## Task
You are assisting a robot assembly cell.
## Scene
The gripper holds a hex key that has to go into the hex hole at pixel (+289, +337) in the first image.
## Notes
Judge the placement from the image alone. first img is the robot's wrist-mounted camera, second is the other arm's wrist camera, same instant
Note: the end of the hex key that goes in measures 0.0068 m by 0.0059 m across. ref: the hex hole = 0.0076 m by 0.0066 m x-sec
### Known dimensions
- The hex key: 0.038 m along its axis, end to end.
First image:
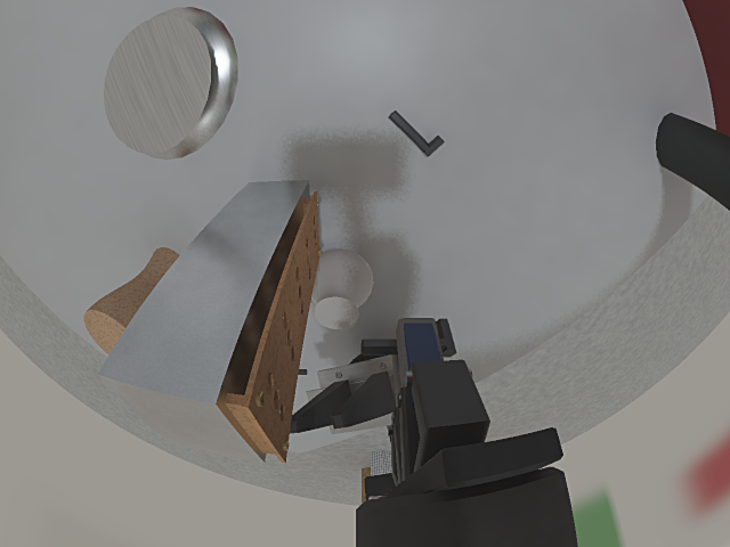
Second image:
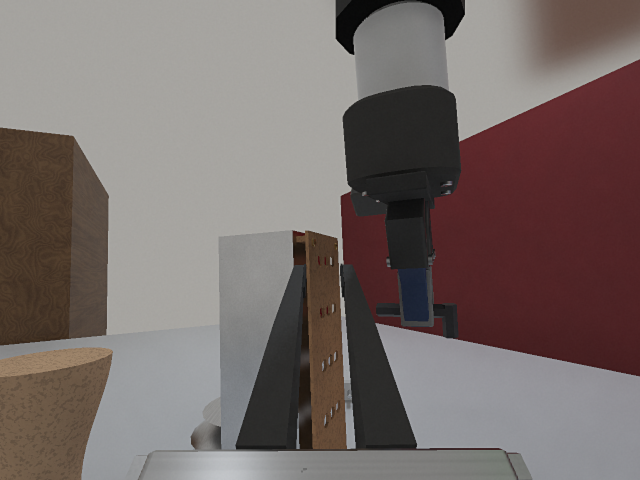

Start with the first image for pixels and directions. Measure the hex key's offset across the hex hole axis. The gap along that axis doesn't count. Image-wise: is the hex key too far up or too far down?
Too far down

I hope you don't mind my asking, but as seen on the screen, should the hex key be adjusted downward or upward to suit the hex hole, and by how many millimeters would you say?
Upward, 2.8 mm

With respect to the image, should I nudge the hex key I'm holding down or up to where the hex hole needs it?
up

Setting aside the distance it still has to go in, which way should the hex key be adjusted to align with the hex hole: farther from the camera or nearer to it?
Nearer

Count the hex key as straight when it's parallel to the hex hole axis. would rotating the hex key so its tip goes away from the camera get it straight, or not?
yes

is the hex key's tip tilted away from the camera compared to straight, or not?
no

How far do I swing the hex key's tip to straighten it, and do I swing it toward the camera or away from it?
2°, away from the camera
